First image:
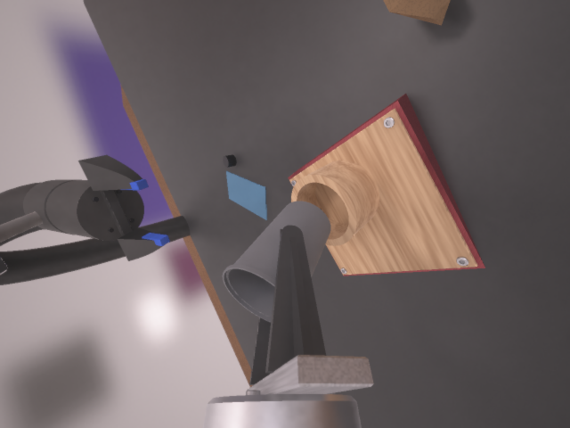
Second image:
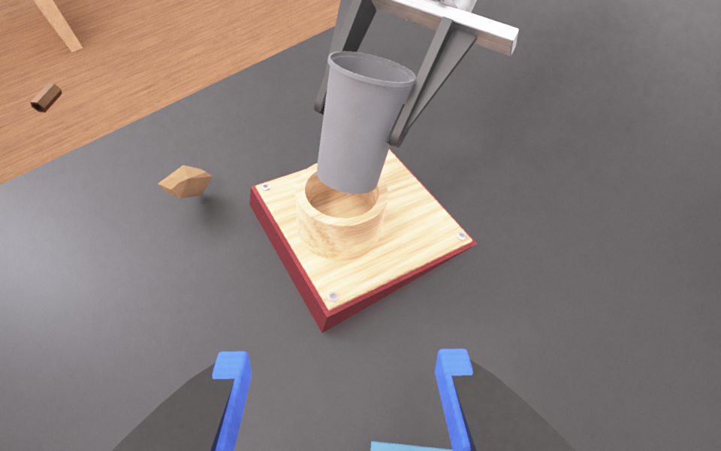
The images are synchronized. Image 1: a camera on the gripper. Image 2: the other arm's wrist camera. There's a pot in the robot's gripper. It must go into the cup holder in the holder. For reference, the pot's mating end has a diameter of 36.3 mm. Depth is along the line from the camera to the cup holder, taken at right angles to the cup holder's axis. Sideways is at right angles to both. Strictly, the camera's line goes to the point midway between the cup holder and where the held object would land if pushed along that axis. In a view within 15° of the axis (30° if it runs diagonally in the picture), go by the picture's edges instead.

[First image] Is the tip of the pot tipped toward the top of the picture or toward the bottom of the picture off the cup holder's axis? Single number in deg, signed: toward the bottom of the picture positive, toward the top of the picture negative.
-15
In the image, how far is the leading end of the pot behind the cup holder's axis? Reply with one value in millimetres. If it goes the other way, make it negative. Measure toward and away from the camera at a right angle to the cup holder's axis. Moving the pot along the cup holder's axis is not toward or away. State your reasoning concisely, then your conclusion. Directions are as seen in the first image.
The first image: tip at (305, 222), cup holder at (320, 212)
The second image: tip at (347, 176), cup holder at (342, 190)
Let g be the gap along the axis, d the offset away from the first image's camera, and s the offset downward in the first image
s ≈ 0.0 mm
In the first image it looks 12.6 mm out along the axis: 0.71 g + 0.7 d = 12.6
In the second image it looks 7.9 mm out along the axis: 0.7 g - 0.53 d + 0.48 s = 7.9
Solving: g = 14.1 mm, d = 3.7 mm
So: 3.7
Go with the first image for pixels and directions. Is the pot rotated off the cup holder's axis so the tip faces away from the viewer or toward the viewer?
away
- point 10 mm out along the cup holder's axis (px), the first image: (312, 218)
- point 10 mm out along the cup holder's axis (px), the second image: (343, 178)
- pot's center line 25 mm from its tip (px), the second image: (356, 137)
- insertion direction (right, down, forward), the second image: [-0.09, 0.64, 0.77]
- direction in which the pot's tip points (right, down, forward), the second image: [-0.22, 0.79, 0.57]
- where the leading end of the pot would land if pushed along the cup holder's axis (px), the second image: (345, 193)
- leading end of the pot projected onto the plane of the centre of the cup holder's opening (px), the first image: (317, 214)
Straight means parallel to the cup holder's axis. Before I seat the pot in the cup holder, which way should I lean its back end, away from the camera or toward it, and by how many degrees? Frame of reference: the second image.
Toward the camera, by 15 degrees.
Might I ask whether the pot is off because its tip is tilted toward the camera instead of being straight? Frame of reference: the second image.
Yes
